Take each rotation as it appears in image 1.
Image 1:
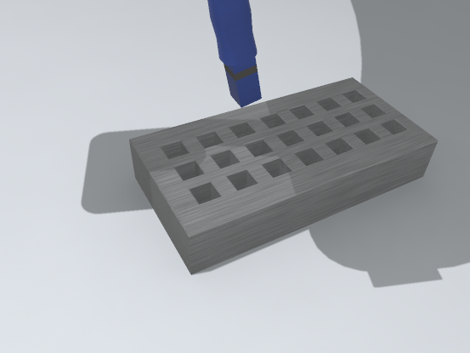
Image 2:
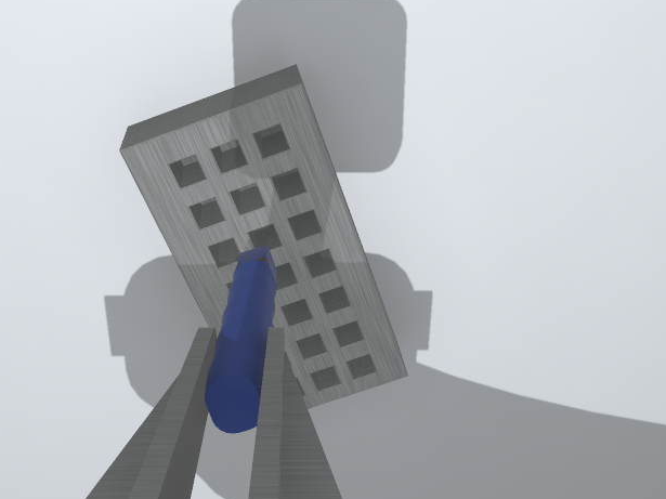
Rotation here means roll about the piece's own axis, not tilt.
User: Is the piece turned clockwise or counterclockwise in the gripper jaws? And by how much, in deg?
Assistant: 18 deg counterclockwise
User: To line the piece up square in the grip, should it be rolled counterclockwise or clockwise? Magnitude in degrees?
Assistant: 18 deg clockwise
